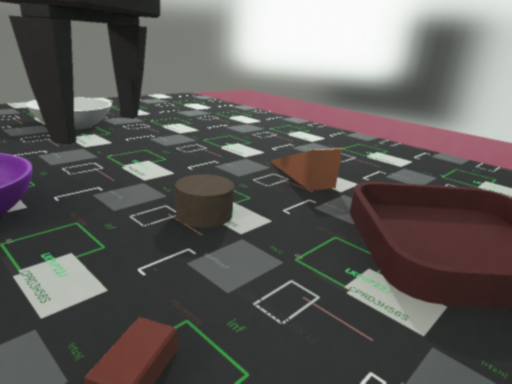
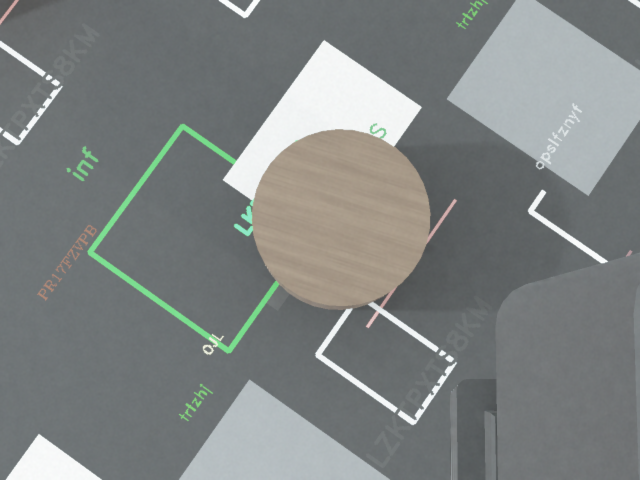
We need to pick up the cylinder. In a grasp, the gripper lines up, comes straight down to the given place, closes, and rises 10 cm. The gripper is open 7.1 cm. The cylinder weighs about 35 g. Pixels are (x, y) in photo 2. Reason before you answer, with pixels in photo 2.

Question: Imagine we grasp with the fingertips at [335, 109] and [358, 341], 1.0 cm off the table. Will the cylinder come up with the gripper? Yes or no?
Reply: Way in: clear.
The fingers overlap it by 1.9 cm from their tips.
Width at the pads: 4.9 cm
Once gripped, the pads press on it head-on.
Weight: about 35 g
Center of mass: [339, 223], 0.2 cm horizontally from the middle of where it's gripped
The pads can hold that.
Answer: Yes
